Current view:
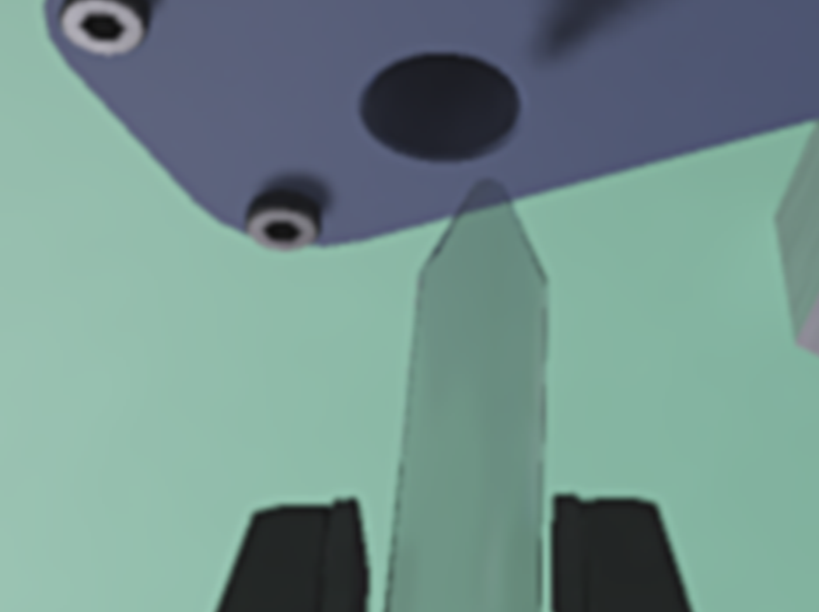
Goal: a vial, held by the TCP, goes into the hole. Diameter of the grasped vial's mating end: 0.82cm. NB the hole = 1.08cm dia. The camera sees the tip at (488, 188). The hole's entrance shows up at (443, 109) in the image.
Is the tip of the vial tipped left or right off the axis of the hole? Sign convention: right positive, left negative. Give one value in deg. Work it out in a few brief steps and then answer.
Tip at (488, 188)
20 mm back along its center line: (470, 482)
If it were straight, that would be at (483, 481)
The difference has a component of 12.7 px left
At about 17.94 px/mm, that's 12.7 / 17.94 = 0.7 mm
Its rear end leans asin(0.7 / 20) = 2° that way, so its tip points right
Final answer: 2

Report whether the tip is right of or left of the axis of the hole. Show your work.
Tip at (488, 188), hole at (443, 109)
Gap along the axis ≈ 5.5 mm
Pushed straight in, it lands at (490, 124)
Its miss has a component of 47.4 px right
Scale that way ≈ 14.51 px/mm
Offset = 47.4 / 14.51 = 3.3 mm
Final answer: right

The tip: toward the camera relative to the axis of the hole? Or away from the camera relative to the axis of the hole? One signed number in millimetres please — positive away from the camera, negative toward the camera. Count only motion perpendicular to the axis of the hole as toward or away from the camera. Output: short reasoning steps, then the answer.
Tip at (488, 188), hole at (443, 109)
Gap along the axis ≈ 5.5 mm
Pushed straight in, it lands at (490, 124)
Its miss has a component of 13.5 px away from the camera
Scale that way ≈ 9.48 px/mm
Offset = 13.5 / 9.48 = 1.4 mm
Final answer: 1.4

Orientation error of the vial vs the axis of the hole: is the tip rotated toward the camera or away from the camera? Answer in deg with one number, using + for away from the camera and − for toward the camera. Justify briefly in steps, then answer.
If it were straight, the vial would be seen about 53° from end-on
It's seen about 53° from end-on
Its rear end leans 53 - 53 = 0°
Final answer: 0
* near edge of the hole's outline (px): (444, 56)
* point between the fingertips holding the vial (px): (458, 532)
